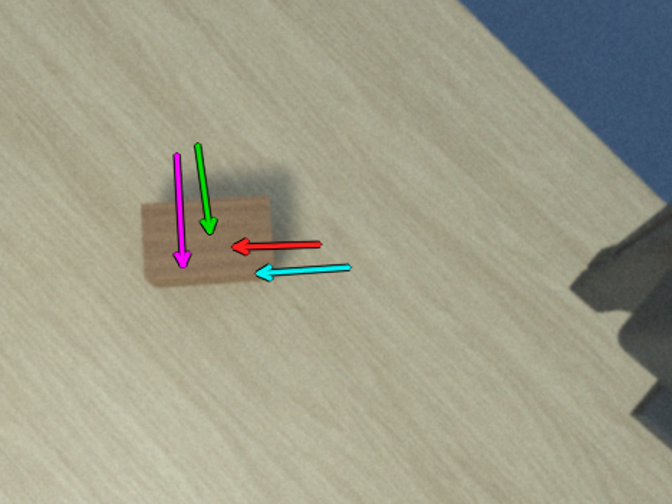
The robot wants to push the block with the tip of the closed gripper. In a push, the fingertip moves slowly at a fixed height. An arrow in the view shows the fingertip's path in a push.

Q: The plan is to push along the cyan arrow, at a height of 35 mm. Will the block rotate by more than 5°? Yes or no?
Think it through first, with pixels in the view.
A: The push goes from (348, 267) to (258, 273).
In the view, it goes mostly left.
The center of mass is at (209, 243).
The push's line passes below the center of mass.
Pushing left, below the center of mass, turns it clockwise.
Answer: Yes
